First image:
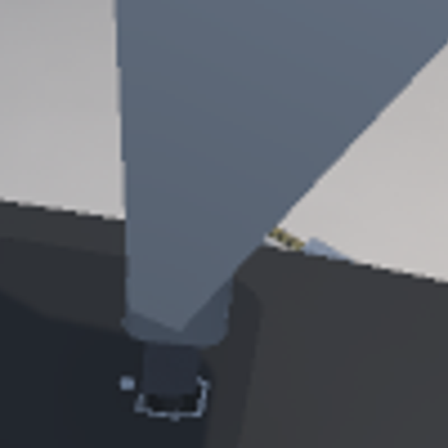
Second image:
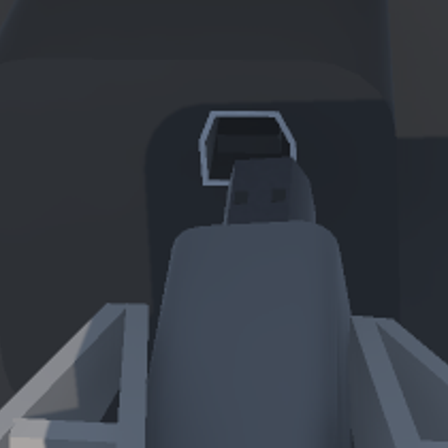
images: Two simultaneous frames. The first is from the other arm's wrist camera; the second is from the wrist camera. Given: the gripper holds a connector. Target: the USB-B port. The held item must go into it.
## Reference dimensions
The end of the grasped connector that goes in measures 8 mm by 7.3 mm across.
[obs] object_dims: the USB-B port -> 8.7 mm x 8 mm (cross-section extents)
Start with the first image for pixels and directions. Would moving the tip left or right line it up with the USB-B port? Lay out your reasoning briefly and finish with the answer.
Tip at [169, 377], USB-B port at [173, 393]
Gap along the axis ≈ 5.2 mm
Pushed straight in, it lands at [166, 404]
Its miss has a component of 5.3 px left
Scale that way ≈ 7.03 px/mm
Offset = 5.3 / 7.03 = 0.8 mm
Final answer: Right
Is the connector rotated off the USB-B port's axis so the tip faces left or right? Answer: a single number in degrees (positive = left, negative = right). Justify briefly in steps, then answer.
Tip at [169, 377]
10 mm back along its center line: [175, 322]
If it were straight, that would be at [177, 322]
The difference has a component of 2.0 px left
At about 7.58 px/mm, that's 2.0 / 7.58 = 0.3 mm
Its rear end leans asin(0.3 / 10) = 2° that way, so its tip points right
Final answer: -2
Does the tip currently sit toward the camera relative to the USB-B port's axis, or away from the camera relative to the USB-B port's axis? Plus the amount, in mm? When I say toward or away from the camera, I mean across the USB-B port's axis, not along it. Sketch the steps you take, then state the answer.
The first image: tip at [169, 377], USB-B port at [173, 393]
The second image: tip at [270, 187], USB-B port at [247, 149]
Let g be the gap along the axis, d the offset away from the first image's camera, and s the offset to the right in the first image
s ≈ -0.7 mm
In the first image it looks 2.1 mm out along the axis: 0.73 g + 0.68 d = 2.1
In the second image it looks 2.6 mm across the axis (right is positive): -0.97 d - 0.24 s = 2.6
Solving: g = 5.2 mm, d = -2.5 mm
Final answer: 2.5 mm toward
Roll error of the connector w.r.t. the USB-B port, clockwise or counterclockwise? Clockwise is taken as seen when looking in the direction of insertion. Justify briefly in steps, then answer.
Across its tip, its midline runs from [143, 375] to [196, 380]
Matched to the USB-B port, that would run from [143, 373] to [195, 382]
So it's rolled about 6° counterclockwise
Final answer: Counterclockwise
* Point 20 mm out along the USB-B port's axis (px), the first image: [188, 283]
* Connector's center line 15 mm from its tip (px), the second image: [259, 302]
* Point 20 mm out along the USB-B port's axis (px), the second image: [229, 291]
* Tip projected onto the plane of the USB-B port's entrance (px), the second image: [273, 154]
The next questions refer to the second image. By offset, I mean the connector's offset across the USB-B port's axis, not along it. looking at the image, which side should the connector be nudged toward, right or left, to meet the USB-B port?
left
